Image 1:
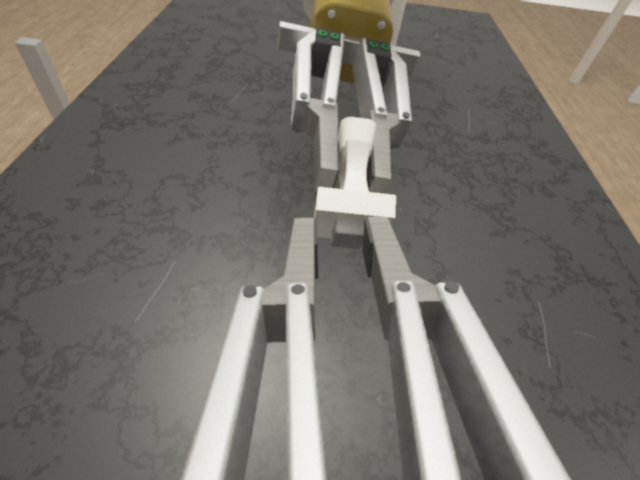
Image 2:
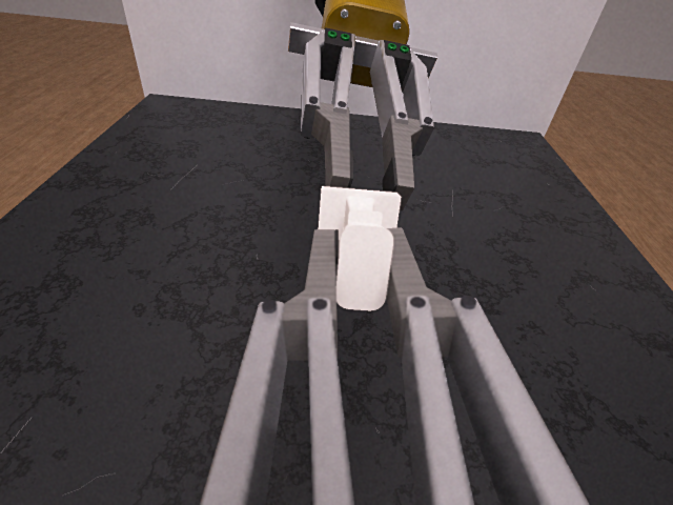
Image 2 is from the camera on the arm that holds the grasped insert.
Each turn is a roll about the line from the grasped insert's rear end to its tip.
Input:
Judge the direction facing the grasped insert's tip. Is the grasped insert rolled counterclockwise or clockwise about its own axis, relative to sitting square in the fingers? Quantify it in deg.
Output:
6° counterclockwise

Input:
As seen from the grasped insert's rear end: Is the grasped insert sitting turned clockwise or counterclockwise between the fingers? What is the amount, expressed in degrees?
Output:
6° clockwise
